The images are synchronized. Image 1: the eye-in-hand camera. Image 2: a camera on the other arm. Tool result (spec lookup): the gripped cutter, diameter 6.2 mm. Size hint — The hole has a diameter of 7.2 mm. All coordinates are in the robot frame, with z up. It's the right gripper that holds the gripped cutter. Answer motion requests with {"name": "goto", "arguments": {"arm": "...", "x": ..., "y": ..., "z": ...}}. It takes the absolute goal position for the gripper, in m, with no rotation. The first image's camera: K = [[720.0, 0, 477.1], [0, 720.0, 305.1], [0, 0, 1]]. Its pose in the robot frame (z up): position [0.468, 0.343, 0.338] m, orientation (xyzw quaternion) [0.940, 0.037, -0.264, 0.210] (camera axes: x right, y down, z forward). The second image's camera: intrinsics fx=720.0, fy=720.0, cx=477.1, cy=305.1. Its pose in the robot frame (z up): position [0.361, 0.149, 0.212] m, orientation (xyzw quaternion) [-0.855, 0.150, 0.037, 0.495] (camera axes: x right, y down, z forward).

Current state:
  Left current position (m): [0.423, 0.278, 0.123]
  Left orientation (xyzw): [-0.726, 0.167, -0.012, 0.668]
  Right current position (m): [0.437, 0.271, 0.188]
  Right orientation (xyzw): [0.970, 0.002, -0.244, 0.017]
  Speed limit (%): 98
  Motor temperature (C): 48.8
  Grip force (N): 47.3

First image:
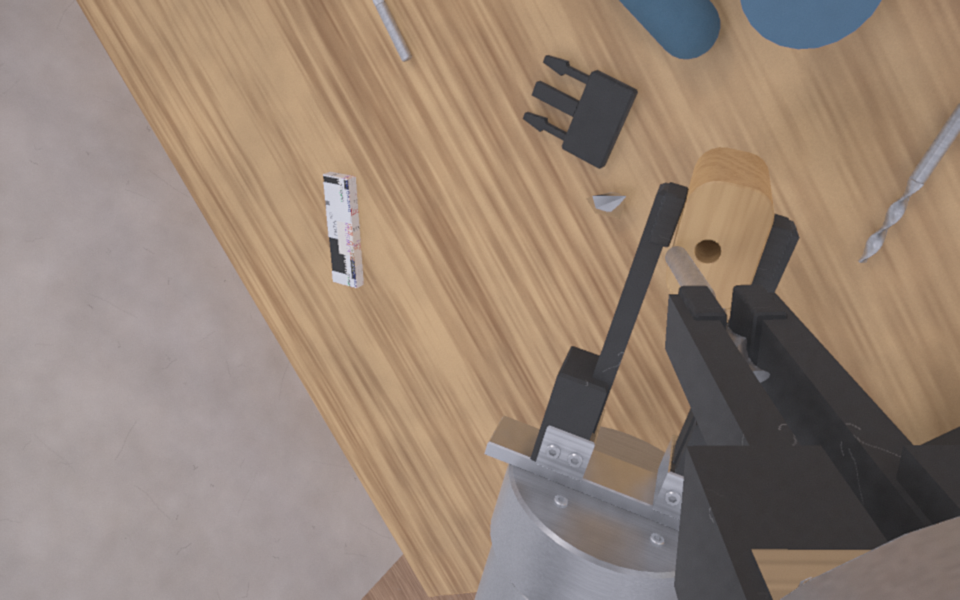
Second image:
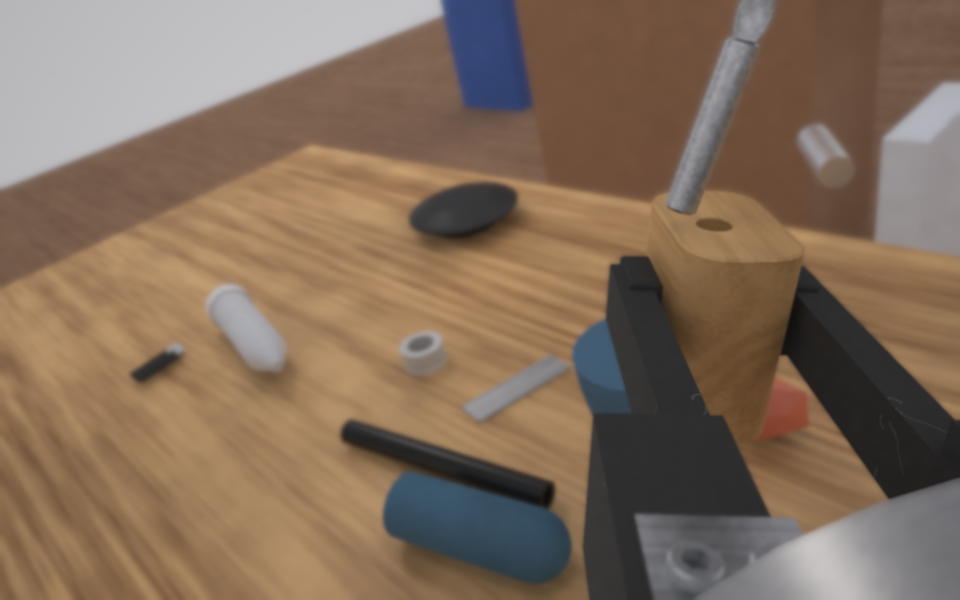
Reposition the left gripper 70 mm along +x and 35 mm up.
{"name": "goto", "arguments": {"arm": "left", "x": 0.493, "y": 0.278, "z": 0.158}}
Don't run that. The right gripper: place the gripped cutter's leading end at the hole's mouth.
{"name": "goto", "arguments": {"arm": "right", "x": 0.444, "y": 0.272, "z": 0.183}}
